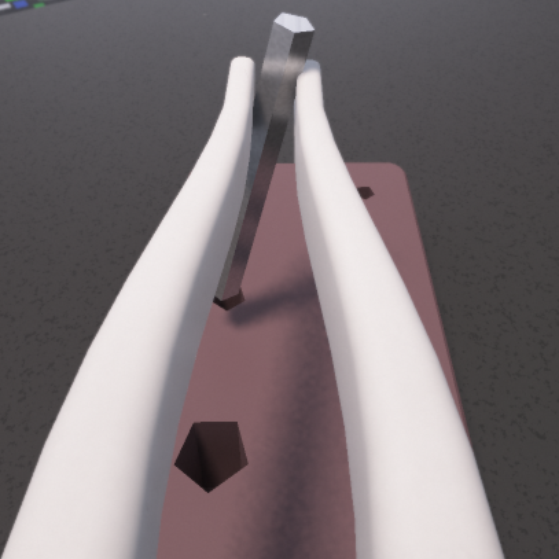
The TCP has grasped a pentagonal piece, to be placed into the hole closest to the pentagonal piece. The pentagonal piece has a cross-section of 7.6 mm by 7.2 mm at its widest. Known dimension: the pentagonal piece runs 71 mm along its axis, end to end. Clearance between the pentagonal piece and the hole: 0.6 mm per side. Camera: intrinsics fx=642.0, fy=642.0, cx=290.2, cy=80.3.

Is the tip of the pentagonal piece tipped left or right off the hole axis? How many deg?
14 degrees left
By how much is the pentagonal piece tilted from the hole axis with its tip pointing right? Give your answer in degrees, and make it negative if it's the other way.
-14
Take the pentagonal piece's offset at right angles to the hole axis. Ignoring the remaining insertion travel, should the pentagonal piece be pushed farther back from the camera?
Yes.
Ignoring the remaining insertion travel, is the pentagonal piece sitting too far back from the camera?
No.
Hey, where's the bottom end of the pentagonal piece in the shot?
[222, 287]
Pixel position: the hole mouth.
[228, 296]
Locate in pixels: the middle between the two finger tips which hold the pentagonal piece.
[274, 83]
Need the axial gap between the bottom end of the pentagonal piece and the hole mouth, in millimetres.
14
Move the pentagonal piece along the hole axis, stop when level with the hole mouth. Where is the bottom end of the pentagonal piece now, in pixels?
[226, 325]
